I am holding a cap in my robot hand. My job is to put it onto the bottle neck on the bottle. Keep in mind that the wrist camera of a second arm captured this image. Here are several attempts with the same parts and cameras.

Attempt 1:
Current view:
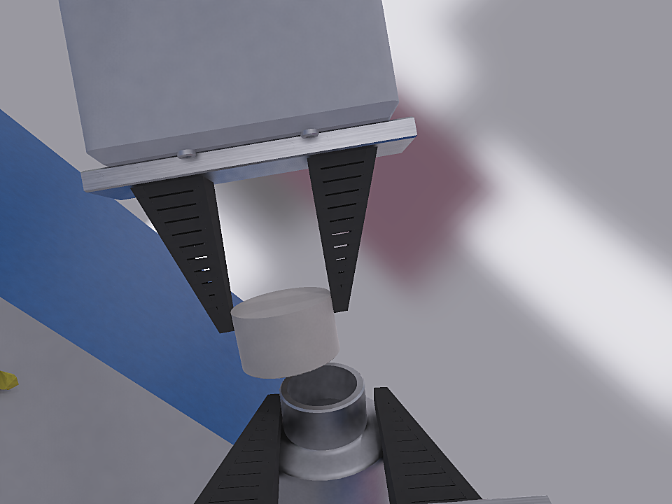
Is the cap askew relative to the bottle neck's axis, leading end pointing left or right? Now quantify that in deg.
5 degrees right
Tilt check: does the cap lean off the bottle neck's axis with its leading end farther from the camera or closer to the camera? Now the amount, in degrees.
9 degrees closer

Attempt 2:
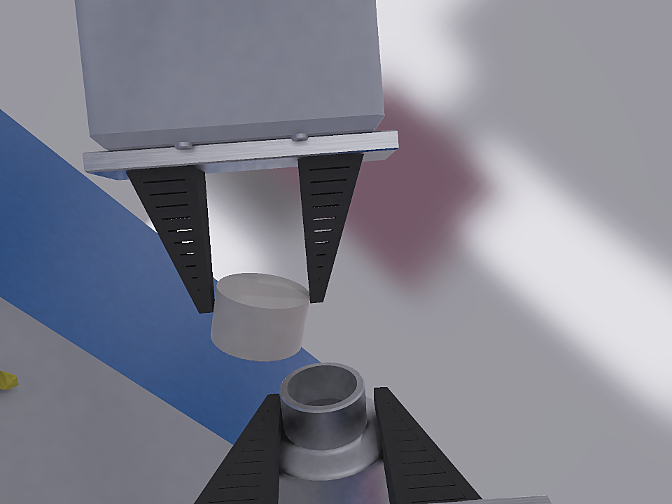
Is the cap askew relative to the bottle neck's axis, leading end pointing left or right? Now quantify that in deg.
14 degrees left
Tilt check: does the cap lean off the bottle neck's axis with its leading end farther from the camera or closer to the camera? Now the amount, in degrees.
0 degrees

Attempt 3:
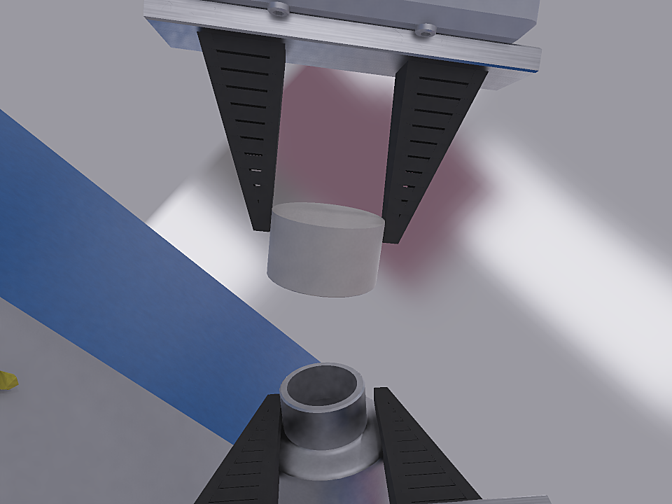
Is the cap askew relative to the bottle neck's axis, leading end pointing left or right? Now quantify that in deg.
11 degrees left
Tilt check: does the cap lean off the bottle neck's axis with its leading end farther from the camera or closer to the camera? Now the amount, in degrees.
1 degree closer

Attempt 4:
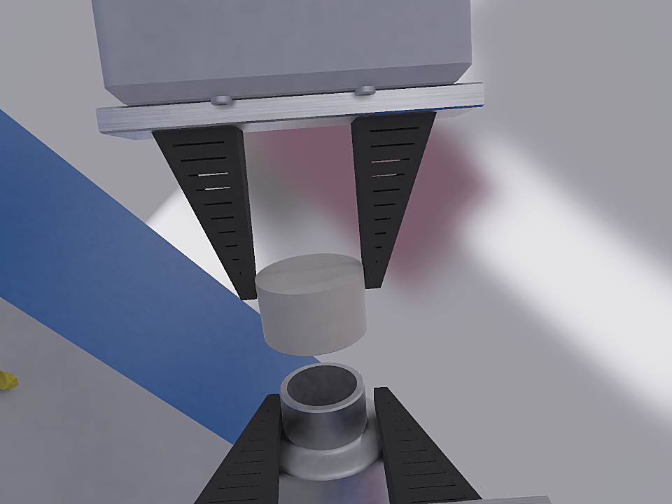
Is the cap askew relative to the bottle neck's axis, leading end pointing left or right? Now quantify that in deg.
2 degrees right
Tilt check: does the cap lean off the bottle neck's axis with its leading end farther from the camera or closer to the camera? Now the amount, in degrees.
0 degrees

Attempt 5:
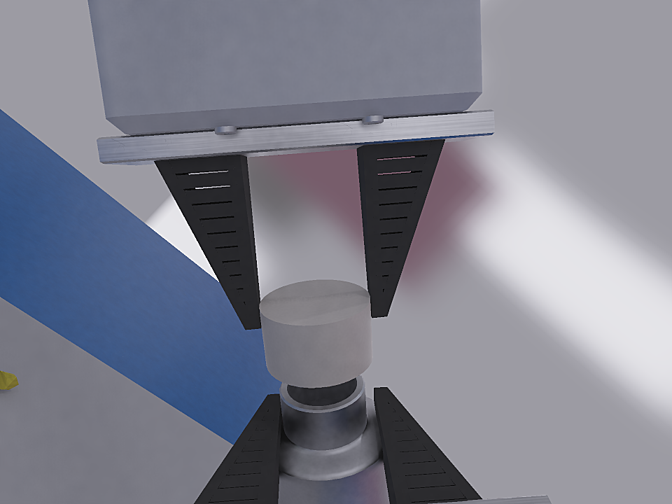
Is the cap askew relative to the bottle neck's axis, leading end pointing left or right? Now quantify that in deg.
0 degrees
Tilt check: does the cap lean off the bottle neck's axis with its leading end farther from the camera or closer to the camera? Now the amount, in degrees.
0 degrees

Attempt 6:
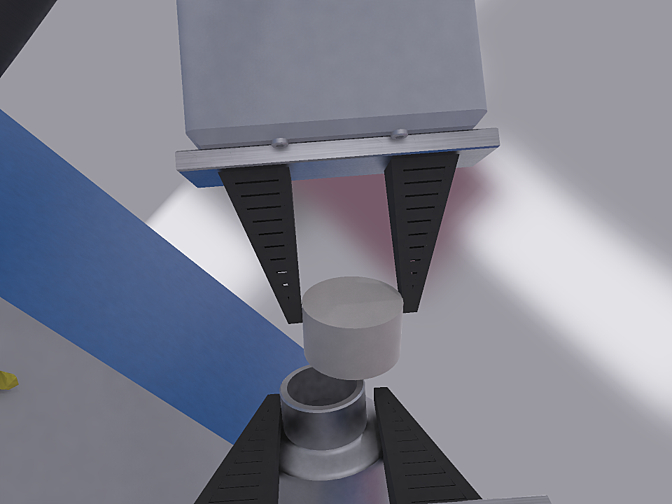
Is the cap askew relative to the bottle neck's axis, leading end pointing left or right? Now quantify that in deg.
3 degrees left
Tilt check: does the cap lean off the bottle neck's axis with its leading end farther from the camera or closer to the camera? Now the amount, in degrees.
7 degrees farther

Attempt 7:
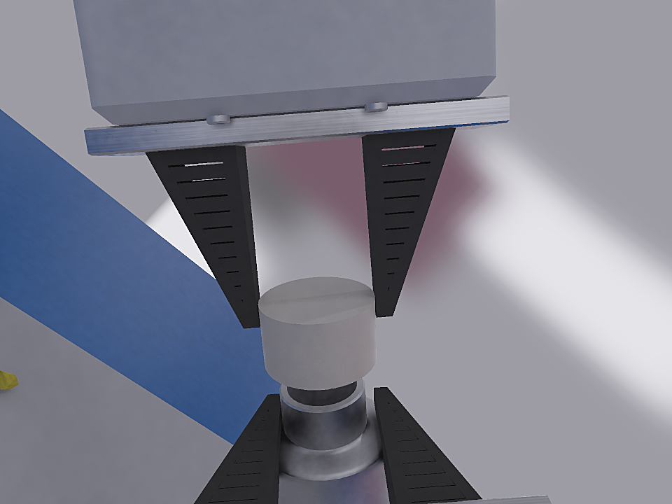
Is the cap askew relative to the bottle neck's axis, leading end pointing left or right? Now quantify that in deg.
1 degree left
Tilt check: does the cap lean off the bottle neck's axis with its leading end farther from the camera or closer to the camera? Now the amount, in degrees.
0 degrees

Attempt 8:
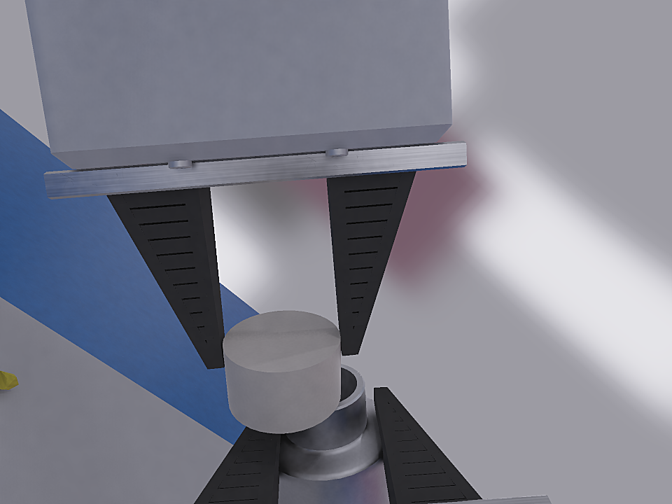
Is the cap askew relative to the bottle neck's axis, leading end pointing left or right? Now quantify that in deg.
3 degrees left
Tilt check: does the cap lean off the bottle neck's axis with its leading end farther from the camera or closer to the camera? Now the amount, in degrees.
3 degrees farther
